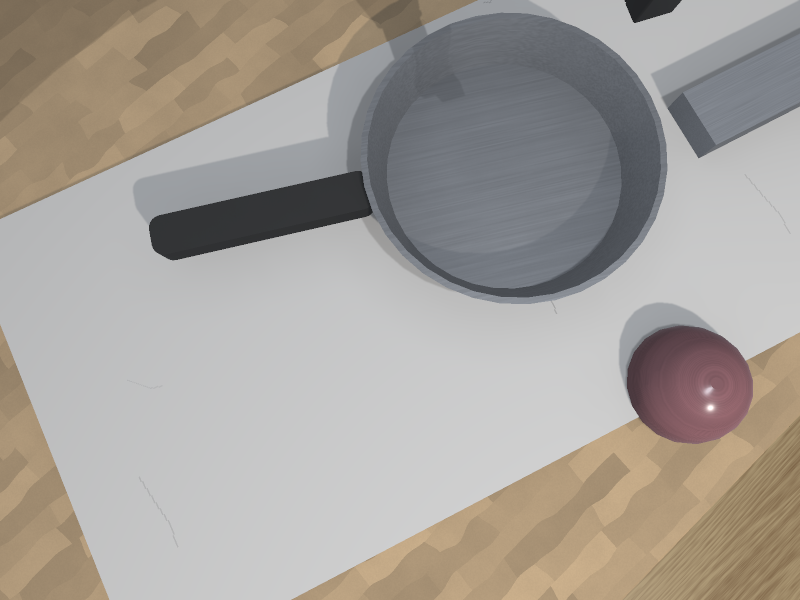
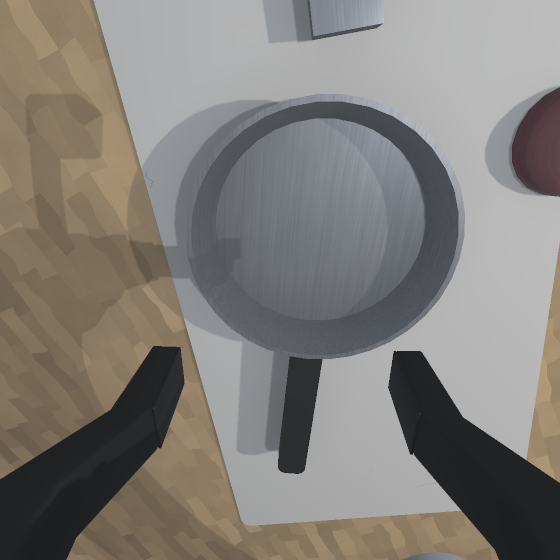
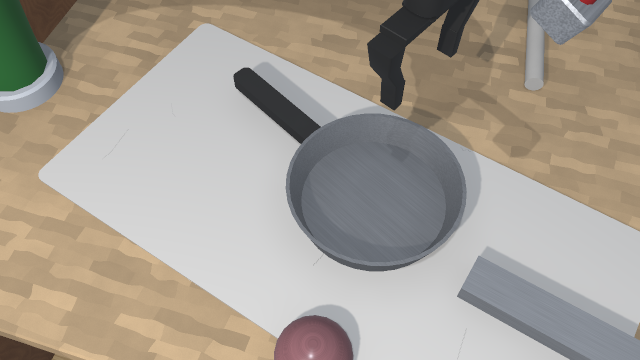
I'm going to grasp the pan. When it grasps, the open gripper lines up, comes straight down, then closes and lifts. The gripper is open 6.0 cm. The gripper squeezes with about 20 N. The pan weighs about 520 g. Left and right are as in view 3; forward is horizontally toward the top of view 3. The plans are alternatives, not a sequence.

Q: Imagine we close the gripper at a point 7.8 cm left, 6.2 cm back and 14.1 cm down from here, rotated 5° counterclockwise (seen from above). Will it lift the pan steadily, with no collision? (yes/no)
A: no

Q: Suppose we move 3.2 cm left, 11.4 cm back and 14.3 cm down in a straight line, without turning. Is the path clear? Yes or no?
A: No

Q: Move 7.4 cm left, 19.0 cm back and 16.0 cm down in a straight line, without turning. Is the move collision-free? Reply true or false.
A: false
